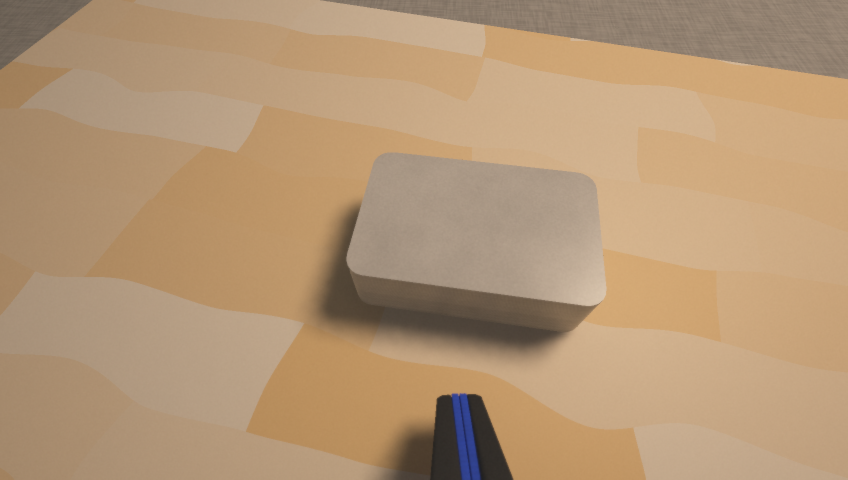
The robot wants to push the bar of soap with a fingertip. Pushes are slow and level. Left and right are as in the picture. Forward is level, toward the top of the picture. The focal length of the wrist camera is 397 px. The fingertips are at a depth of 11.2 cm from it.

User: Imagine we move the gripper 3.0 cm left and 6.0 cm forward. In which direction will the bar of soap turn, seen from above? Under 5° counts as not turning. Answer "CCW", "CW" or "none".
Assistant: CW

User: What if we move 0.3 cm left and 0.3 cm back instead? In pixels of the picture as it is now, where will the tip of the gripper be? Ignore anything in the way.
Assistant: (448, 414)

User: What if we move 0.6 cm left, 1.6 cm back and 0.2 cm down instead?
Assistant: (436, 467)

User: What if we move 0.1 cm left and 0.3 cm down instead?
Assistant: (454, 402)
